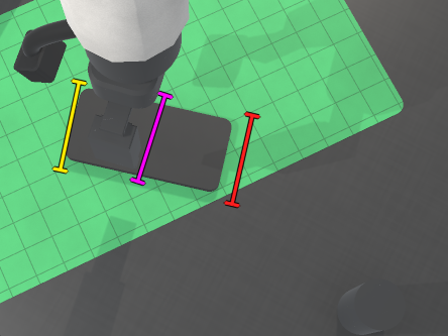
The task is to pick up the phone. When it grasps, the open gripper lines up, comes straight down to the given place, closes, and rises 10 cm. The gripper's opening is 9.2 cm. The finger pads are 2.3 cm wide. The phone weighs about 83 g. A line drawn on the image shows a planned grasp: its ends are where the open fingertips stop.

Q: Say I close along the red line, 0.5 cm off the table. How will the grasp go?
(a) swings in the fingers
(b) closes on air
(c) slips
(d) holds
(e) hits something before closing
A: b
